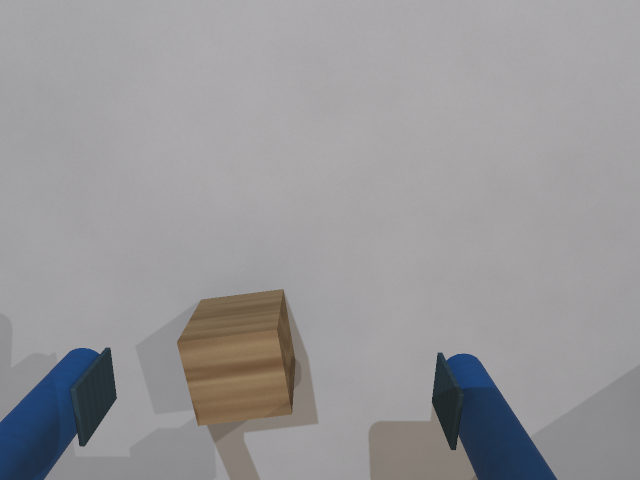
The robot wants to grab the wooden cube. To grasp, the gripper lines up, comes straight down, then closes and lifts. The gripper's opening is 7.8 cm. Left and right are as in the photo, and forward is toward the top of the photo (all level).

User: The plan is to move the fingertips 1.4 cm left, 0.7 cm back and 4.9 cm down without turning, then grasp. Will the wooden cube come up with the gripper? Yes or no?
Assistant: Yes

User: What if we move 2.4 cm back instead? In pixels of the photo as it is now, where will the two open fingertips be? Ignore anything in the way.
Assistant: [127, 454] and [427, 457]
